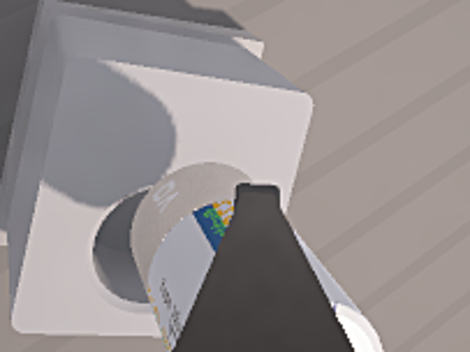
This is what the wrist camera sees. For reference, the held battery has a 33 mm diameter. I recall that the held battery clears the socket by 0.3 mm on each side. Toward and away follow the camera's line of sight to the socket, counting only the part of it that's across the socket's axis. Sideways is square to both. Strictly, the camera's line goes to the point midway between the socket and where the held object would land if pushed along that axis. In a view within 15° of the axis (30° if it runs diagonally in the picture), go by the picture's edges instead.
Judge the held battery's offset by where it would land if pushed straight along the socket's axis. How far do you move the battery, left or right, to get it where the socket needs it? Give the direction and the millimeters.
12 mm left

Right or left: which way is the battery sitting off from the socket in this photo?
right

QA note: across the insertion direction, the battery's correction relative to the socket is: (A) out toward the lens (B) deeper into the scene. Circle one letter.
B
